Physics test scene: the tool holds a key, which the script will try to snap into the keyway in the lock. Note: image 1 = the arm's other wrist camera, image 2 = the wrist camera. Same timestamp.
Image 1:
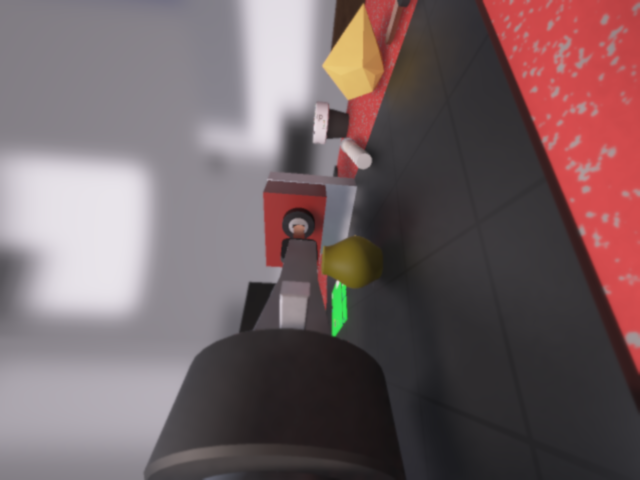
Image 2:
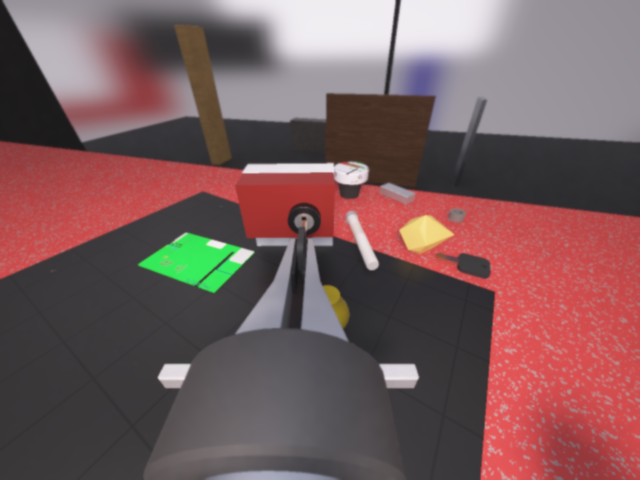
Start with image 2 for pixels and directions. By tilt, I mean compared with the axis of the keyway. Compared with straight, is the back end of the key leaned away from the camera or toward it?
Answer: Away from the camera
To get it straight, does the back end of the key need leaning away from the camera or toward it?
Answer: Toward the camera
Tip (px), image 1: (299, 226)
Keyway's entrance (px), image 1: (298, 226)
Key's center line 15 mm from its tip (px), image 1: (299, 237)
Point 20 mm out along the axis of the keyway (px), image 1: (297, 241)
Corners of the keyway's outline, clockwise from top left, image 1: (292, 224), (304, 225), (304, 228), (292, 228)
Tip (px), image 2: (304, 222)
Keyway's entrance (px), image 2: (304, 222)
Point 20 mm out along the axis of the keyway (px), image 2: (302, 237)
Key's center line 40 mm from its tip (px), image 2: (300, 258)
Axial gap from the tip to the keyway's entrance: 0 mm
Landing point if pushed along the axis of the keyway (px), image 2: (304, 222)
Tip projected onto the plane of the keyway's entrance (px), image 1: (299, 226)
